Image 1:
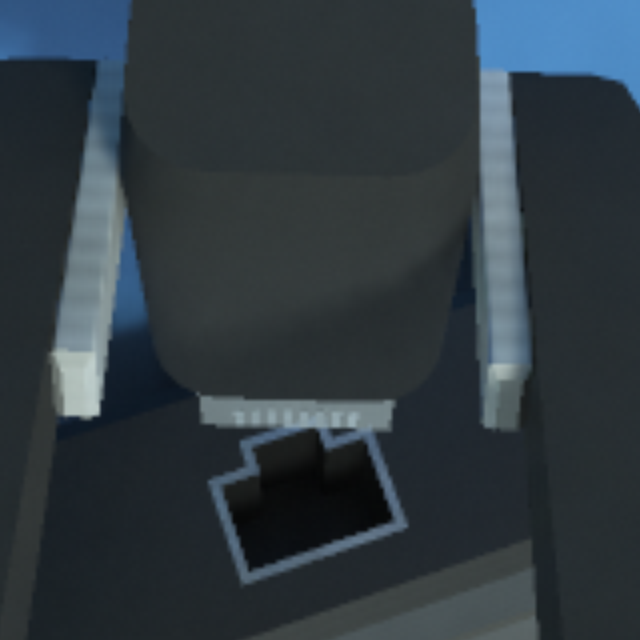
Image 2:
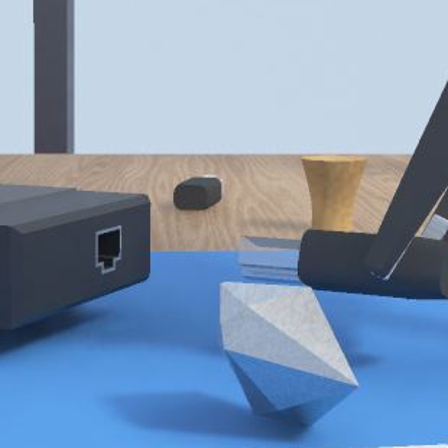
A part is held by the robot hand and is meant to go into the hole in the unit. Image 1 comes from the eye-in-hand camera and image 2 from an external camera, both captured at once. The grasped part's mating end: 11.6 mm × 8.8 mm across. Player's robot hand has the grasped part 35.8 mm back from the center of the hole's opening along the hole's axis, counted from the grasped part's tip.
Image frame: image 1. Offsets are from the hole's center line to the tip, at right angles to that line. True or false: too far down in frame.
True
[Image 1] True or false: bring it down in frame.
False
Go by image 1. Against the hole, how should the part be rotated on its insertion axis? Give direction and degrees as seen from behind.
Anticlockwise 21°
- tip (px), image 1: (297, 377)
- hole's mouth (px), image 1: (307, 503)
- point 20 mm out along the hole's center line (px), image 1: (310, 434)
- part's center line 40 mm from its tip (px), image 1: (301, 111)
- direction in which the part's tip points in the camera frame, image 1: [-0.02, 0.44, 0.90]
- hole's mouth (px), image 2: (108, 245)
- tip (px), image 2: (246, 254)
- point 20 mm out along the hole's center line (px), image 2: (182, 251)
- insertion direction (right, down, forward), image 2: [-0.85, -0.08, 0.52]
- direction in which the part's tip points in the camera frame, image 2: [-0.85, -0.08, 0.52]
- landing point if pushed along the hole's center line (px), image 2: (110, 243)
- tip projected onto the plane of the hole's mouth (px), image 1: (295, 513)
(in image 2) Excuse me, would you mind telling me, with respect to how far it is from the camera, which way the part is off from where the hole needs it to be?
Too far from the camera
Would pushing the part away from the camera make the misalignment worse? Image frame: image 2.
Yes
